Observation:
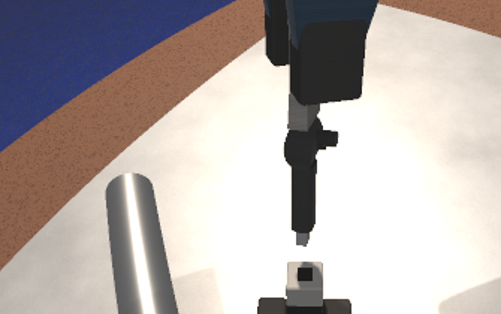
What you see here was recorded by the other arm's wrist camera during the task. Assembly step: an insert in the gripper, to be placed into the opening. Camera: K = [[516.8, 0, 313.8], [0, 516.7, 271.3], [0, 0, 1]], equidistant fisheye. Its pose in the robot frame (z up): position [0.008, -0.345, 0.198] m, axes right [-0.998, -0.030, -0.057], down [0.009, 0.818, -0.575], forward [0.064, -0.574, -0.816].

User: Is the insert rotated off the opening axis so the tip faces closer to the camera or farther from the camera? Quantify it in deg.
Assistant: closer, 3°
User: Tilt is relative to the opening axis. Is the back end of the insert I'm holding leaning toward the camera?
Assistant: No.
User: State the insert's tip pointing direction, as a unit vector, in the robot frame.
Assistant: [0.07, 0.29, -0.96]
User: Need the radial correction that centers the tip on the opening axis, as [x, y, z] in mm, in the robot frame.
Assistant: [-0.8, 5.7, 1.4]
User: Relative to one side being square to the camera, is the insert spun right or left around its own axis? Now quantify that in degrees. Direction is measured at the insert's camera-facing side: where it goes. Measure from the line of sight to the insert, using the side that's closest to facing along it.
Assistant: Hard to tell from this view: somewhere between 41° left and 9° left. I'd look again from closer, or from another side.
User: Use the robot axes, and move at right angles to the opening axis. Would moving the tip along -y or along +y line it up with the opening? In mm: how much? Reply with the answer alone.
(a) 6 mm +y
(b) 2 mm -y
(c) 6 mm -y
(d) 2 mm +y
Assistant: a
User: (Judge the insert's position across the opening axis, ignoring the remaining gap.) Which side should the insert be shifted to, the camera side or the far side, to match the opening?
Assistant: The camera side, 6 mm.
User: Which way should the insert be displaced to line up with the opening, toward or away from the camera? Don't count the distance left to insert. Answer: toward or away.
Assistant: toward
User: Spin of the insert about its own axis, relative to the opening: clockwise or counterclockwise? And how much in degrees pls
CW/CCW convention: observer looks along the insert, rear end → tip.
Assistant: Unclear from this view: probably between 26° clockwise and 6° counterclockwise. A closer look or another angle would help.
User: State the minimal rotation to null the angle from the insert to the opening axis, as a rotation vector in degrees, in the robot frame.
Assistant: [-3, 0, 0]
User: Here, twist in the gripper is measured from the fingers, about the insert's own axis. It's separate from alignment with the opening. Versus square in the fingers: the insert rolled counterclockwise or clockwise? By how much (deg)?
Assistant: Can't tell exactly from this view: probably between 37° clockwise and 5° clockwise. I'd look again from closer, or from another side.
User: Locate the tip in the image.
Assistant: x=303, y=241
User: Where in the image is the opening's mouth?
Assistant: x=305, y=274
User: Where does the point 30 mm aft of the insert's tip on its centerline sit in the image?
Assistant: x=304, y=130
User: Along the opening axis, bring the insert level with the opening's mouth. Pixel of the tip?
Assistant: x=303, y=259
